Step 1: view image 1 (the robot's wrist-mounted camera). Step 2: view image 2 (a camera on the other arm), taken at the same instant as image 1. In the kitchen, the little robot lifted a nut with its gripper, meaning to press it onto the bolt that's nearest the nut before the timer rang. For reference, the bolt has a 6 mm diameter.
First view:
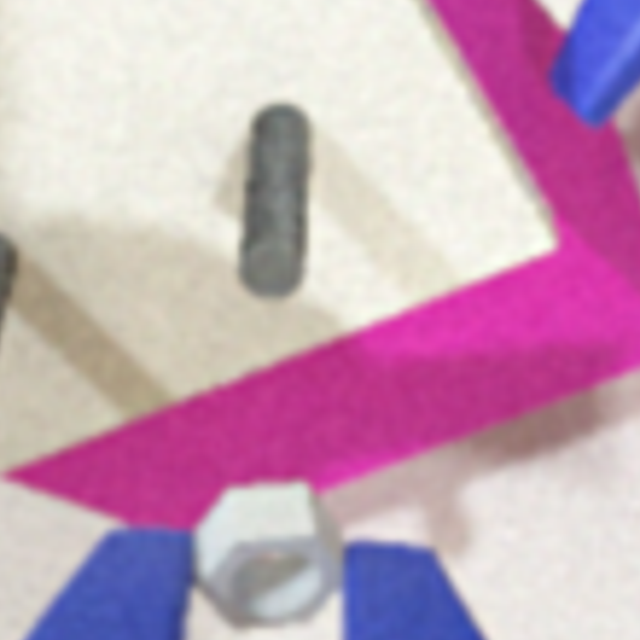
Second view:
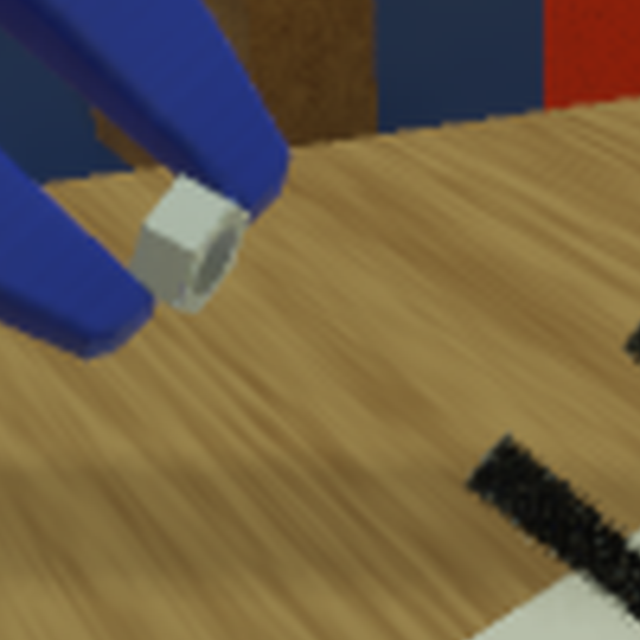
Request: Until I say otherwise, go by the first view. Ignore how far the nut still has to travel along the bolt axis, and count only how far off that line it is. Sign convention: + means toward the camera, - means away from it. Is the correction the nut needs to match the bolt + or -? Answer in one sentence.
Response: The correction is +.

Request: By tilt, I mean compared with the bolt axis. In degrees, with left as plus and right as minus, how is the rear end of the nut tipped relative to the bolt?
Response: -9°

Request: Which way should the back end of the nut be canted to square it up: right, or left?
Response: It should be canted left.

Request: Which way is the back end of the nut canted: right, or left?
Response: It's canted right.

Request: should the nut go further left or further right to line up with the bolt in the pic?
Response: further left
